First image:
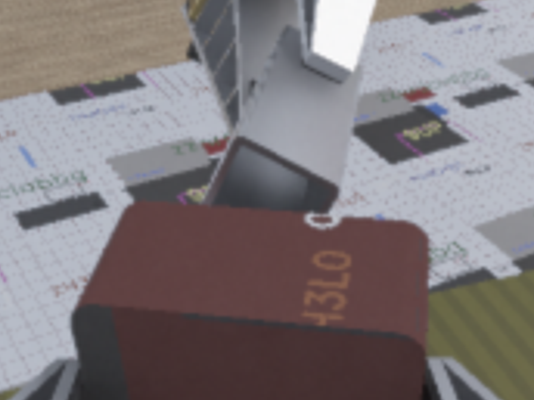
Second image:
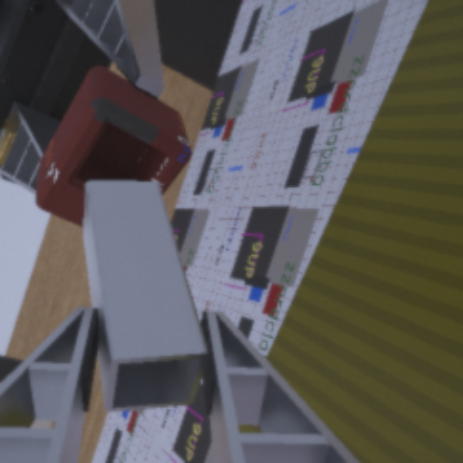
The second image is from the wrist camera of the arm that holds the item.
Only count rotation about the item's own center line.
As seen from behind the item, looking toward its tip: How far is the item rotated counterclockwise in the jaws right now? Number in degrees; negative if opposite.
-7
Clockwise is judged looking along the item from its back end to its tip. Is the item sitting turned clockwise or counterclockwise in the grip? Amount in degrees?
7° clockwise
